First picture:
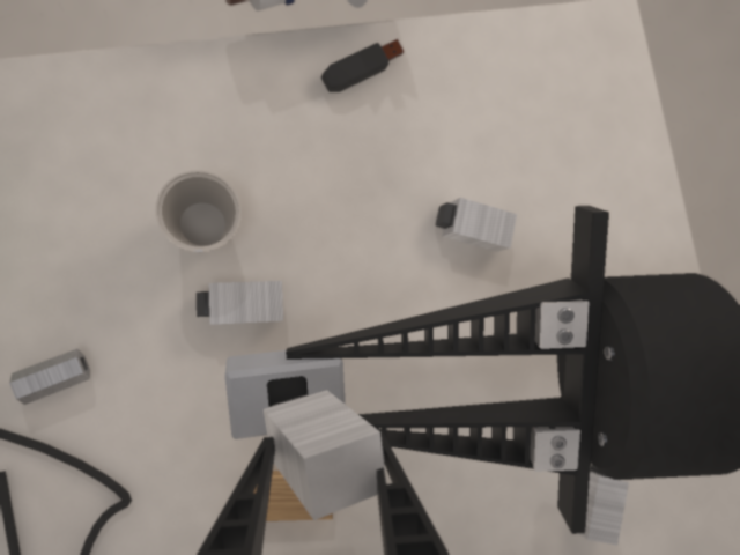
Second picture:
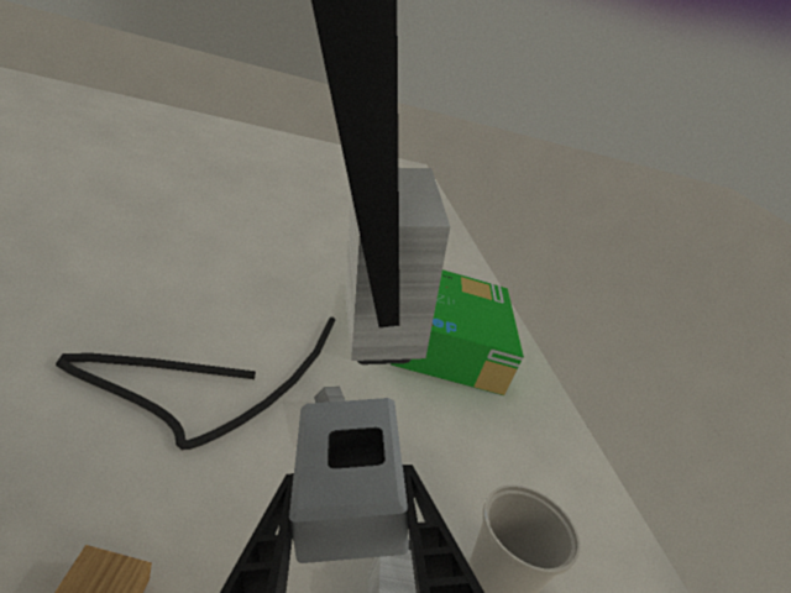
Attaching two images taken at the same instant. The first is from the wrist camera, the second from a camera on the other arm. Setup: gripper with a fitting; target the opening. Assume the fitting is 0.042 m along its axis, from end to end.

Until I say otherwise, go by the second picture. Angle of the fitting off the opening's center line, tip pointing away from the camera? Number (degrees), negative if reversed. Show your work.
Tip at [381, 345]
10 mm back along its center line: [384, 315]
If it were straight, that would be at [379, 308]
The difference has a component of 5.6 px nearer to the camera
At about 2.15 px/mm, that's 5.6 / 2.15 = 2.6 mm
Its rear end leans asin(2.6 / 10) = 15° that way, so its tip points further from the camera
Answer: 15
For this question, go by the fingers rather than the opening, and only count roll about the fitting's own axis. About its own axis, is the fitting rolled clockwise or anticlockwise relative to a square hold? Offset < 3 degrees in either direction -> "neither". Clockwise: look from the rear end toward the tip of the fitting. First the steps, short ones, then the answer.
Across its tip, its midline runs from [356, 346] to [406, 344]
Square in the fingers, that would run from [356, 344] to [406, 346]
So it's rolled about 5° anticlockwise
Answer: Anticlockwise
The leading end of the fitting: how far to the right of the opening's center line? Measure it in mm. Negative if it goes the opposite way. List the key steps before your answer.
Tip at [381, 345], opening at [356, 447]
Gap along the axis ≈ 30.9 mm
Pushed straight in, it lands at [386, 445]
Its miss has a component of 30.6 px to the right
Scale that way ≈ 3.84 px/mm
Offset = 30.6 / 3.84 = 8.0 mm
Answer: 8.0
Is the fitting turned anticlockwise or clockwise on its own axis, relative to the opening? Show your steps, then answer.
Across its tip, its midline runs from [356, 346] to [406, 344]
Matched to the opening, that would run from [356, 344] to [406, 345]
So it's rolled about 3° anticlockwise
Answer: Anticlockwise
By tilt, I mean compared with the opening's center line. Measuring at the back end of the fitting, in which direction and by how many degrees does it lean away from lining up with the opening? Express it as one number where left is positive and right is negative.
-6°
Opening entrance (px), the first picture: [288, 395]
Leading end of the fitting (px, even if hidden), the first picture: [293, 417]
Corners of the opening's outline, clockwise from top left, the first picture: [267, 380], [305, 376], [308, 410], [270, 415]
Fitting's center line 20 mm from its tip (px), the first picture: [315, 441]
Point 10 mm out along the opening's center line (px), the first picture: [289, 408]
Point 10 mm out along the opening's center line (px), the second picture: [353, 416]
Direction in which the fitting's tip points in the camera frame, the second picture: [-0.09, 0.74, 0.67]
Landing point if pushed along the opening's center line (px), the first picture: [287, 376]
